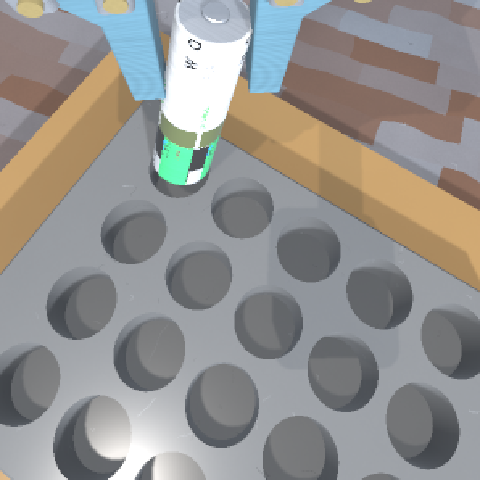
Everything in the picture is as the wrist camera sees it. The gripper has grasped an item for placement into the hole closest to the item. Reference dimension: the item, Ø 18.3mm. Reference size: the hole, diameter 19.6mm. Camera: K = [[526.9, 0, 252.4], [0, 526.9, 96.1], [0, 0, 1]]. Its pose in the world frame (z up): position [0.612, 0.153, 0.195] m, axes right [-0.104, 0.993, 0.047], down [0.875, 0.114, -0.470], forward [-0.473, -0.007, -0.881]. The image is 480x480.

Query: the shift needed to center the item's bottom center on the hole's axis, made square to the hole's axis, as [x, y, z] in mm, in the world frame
[2.1, -0.5, 0.0]
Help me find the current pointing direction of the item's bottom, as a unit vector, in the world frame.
[0.17, -0.16, -0.97]
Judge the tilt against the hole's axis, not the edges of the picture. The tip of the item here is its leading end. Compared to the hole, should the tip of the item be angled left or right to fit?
Right.
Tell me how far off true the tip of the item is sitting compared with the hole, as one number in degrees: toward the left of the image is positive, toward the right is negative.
12°
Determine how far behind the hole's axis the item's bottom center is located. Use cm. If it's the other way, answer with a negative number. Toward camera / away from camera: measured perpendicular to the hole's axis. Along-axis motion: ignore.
0.18
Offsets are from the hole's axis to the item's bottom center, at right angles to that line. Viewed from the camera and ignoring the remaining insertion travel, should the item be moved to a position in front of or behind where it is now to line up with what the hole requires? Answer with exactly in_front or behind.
in_front
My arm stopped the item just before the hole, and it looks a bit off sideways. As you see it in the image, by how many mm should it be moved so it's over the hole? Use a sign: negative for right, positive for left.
+1.2 mm
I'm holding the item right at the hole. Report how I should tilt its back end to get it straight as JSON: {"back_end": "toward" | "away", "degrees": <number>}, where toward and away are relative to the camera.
{"back_end": "toward", "degrees": 6}
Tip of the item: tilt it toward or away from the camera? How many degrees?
Away, 6°
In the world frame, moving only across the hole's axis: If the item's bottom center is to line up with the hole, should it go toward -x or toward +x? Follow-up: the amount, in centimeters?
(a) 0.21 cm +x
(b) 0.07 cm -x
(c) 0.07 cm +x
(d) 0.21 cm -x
a
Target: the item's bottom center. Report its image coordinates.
(181, 159)
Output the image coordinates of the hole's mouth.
(179, 168)
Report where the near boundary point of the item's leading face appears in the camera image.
(187, 185)
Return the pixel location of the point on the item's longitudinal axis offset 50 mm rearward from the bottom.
(205, 58)
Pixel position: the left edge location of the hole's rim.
(149, 174)
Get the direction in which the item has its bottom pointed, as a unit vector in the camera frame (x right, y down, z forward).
[-0.22, 0.59, 0.78]
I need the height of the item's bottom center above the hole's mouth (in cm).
0.21 cm
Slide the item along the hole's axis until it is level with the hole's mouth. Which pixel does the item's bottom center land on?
(182, 162)
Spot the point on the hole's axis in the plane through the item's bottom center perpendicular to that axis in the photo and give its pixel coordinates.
(179, 165)
